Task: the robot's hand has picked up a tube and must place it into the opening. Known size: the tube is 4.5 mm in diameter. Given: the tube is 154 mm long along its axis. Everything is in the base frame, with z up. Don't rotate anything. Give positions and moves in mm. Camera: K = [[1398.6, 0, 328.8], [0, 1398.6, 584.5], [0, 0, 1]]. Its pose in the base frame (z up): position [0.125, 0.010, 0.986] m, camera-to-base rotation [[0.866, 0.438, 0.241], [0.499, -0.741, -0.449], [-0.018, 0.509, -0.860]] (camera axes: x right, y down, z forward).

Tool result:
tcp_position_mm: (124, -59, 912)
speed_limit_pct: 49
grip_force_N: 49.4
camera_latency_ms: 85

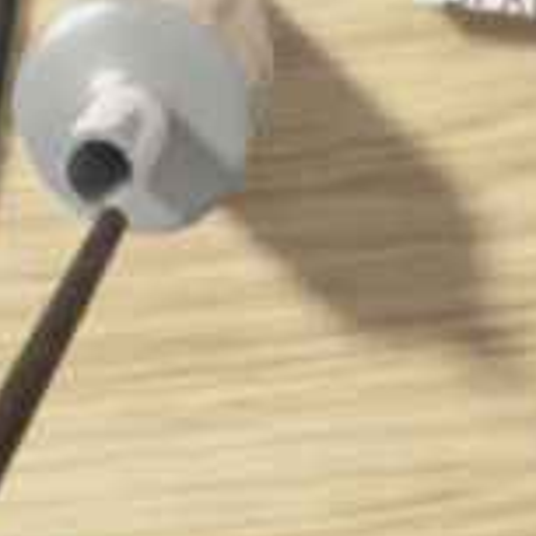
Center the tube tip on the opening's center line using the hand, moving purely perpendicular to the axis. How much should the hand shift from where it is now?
(-5, 2, 0)
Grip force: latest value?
49.4 N
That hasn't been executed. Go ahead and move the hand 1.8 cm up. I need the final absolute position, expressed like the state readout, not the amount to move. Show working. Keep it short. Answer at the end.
Now at (124, -59, 912)
Move by (0, 0, 18)
x: 124 + 0 = 124
y: -59 + 0 = -59
z: 912 + 18 = 930
Final answer: (124, -59, 930)
